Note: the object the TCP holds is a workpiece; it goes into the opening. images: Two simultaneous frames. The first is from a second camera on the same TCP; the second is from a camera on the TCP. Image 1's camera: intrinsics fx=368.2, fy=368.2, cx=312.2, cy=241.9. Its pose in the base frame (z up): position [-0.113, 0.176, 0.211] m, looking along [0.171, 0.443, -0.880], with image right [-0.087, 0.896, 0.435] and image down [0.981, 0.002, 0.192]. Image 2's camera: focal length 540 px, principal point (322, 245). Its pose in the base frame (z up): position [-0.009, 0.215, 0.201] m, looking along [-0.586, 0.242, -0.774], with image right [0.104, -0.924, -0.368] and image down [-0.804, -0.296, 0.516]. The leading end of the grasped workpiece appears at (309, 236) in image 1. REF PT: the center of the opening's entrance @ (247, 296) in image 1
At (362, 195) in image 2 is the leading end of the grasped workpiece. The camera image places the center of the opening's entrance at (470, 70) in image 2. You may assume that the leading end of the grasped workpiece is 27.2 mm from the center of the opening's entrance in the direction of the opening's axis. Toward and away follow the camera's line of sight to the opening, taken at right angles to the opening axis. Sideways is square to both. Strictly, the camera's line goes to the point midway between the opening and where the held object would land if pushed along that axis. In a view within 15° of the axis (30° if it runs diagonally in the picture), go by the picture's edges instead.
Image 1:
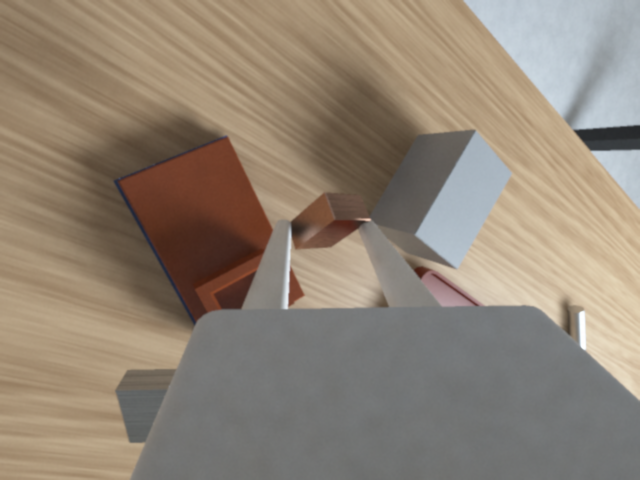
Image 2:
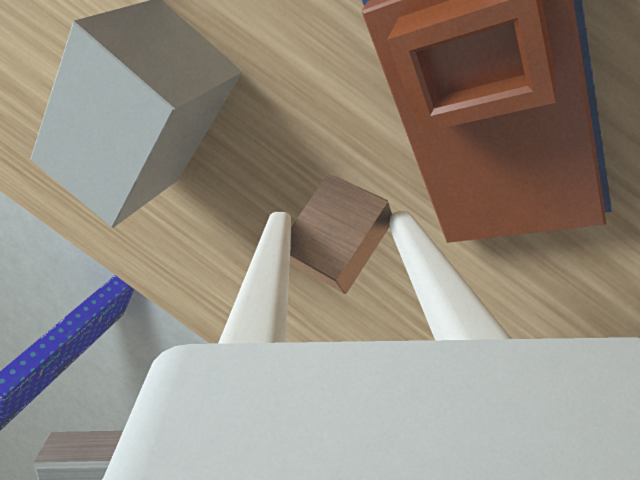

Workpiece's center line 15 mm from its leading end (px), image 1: (330, 220)
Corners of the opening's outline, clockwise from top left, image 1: (213, 294), (263, 267), (279, 298), (231, 326)
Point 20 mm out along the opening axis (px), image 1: (256, 304)
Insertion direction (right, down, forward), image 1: [-0.37, -0.04, 0.93]
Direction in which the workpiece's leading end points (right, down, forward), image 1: [-0.58, 0.43, 0.69]
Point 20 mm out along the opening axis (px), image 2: (461, 105)
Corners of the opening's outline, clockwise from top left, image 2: (414, 54), (513, 24), (527, 88), (433, 110)
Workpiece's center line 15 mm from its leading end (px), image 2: (334, 237)
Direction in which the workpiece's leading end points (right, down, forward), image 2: [0.55, -0.81, 0.20]
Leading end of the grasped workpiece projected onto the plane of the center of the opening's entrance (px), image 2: (383, 145)
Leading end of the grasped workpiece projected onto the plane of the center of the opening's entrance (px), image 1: (289, 235)

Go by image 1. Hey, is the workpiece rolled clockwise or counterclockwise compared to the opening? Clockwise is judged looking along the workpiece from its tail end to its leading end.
Clockwise

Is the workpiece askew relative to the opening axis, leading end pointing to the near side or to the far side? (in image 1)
Near side

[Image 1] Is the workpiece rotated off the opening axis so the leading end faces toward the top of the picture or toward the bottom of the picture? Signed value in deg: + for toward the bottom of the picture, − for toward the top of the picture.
32.2

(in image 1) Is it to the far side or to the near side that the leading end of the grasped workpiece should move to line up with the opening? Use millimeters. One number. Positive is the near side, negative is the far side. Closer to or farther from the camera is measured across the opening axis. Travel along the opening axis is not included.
9.3

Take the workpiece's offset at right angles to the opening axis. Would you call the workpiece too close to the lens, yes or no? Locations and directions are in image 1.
No

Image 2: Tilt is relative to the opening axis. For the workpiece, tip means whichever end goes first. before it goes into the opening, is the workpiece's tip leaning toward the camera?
yes

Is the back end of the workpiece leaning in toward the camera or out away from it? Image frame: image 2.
away

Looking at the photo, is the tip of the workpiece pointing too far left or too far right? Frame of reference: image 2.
It's pointing too far right.

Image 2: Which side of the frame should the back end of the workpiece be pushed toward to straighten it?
Right
